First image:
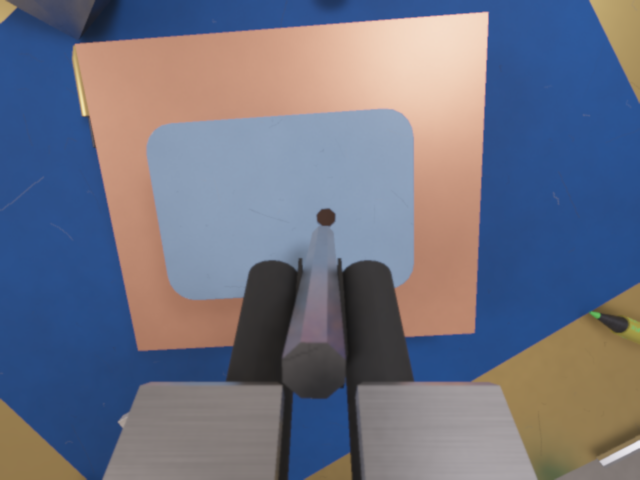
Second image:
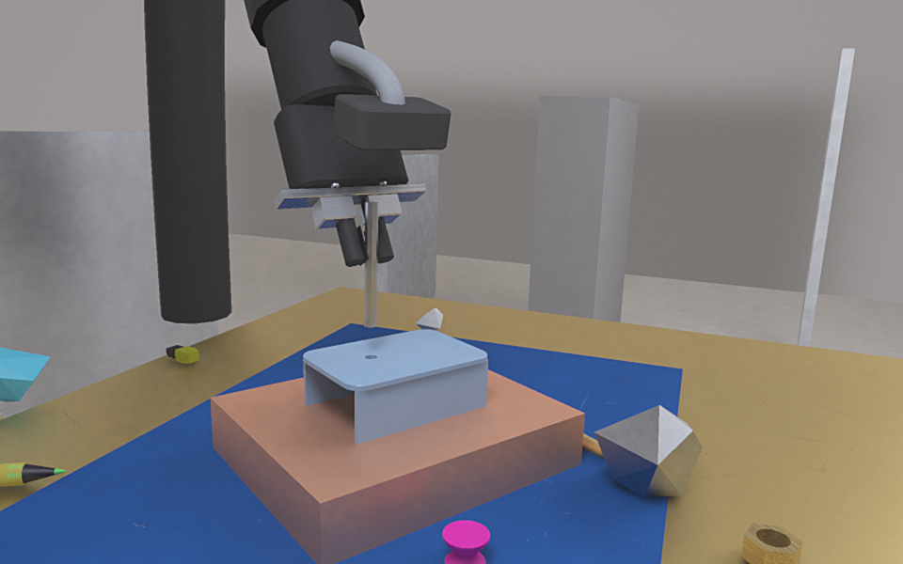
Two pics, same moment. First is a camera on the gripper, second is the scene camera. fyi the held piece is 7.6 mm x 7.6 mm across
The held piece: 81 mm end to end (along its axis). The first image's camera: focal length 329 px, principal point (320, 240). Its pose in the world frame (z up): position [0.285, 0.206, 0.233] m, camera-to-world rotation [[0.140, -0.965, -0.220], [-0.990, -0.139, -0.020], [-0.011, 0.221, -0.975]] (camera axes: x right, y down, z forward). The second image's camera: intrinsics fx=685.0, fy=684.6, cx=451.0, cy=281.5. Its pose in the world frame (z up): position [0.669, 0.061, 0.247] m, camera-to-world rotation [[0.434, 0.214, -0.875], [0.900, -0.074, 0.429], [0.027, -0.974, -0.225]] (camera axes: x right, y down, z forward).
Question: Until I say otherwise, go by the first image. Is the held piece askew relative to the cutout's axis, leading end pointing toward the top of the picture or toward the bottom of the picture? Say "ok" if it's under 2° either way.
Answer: ok
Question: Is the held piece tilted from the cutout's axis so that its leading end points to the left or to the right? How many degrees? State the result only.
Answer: right, 1°
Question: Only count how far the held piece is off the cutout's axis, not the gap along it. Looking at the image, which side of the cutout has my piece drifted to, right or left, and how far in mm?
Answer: Left, 1.2 mm
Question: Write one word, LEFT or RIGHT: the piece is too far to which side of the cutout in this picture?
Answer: LEFT
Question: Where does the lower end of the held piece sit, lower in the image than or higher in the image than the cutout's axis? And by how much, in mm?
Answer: lower, 3.4 mm
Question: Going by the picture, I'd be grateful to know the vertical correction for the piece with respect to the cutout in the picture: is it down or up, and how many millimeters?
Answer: Up, 3.4 mm
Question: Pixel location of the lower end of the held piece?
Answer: (323, 236)
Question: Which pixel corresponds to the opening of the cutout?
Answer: (326, 218)
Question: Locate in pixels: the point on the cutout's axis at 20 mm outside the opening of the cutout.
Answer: (326, 226)
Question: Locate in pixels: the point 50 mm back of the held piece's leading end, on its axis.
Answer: (319, 283)
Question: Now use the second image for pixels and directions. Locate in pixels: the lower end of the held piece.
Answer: (370, 325)
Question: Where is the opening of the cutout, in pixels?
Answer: (370, 356)
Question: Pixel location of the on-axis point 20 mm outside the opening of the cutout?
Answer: (370, 327)
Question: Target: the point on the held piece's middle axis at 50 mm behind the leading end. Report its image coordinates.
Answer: (371, 250)
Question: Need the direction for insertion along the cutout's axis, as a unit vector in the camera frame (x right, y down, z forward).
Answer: [-0.03, 0.97, 0.23]
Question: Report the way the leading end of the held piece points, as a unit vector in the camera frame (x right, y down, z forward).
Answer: [-0.04, 0.97, 0.23]
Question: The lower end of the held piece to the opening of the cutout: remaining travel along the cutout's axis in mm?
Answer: 20.1 mm
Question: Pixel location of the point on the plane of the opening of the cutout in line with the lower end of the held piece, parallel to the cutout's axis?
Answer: (370, 355)
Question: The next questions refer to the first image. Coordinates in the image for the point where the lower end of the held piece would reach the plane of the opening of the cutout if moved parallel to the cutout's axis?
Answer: (323, 226)
